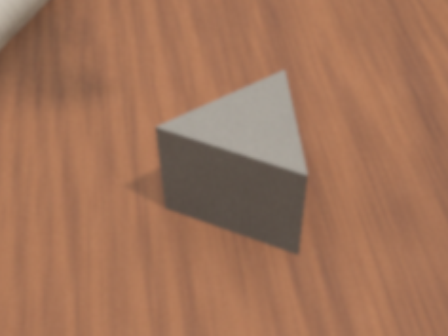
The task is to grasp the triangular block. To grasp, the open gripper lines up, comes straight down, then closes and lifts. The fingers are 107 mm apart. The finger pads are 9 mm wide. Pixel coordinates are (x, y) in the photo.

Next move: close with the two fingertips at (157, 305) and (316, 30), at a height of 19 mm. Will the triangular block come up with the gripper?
Yes
